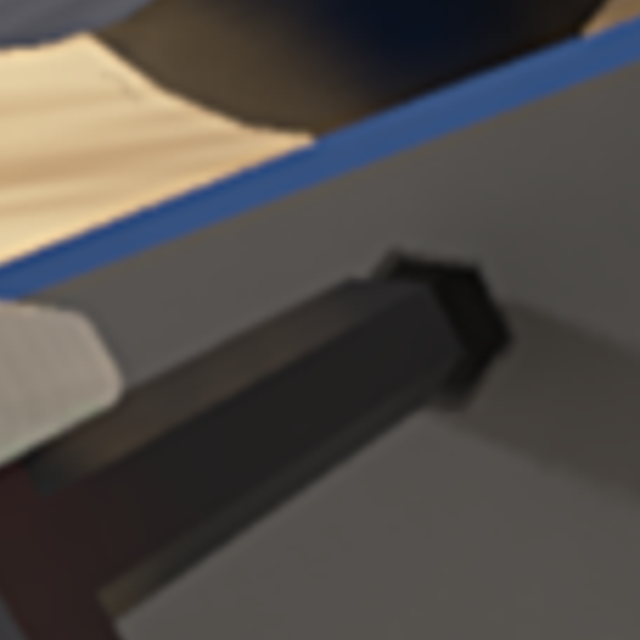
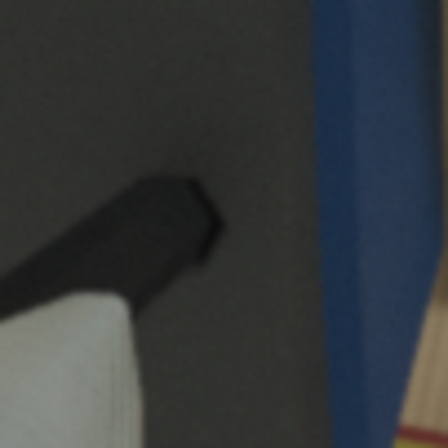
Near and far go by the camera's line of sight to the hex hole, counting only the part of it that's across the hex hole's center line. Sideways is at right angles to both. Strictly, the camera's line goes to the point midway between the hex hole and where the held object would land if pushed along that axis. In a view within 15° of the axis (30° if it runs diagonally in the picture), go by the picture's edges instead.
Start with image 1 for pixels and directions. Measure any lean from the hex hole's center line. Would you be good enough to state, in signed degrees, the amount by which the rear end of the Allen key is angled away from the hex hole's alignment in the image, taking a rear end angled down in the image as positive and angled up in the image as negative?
+4.6°
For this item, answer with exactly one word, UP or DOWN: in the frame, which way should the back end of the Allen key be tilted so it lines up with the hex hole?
UP
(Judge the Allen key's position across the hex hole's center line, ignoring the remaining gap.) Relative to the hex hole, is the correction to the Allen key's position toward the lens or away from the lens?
Toward the lens
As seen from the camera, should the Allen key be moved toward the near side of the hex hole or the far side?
near
